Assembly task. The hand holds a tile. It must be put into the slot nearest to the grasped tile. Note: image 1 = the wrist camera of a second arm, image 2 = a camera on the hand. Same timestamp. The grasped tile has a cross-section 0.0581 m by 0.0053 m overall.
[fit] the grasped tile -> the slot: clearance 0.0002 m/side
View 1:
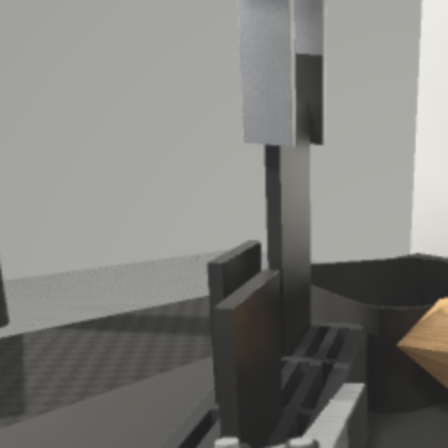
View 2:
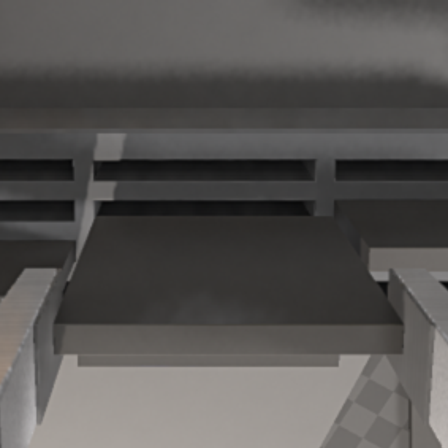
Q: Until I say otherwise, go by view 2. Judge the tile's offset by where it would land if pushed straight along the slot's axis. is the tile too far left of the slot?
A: no

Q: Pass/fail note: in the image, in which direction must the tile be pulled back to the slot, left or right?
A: Left

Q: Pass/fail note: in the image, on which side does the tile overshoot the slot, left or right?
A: Right
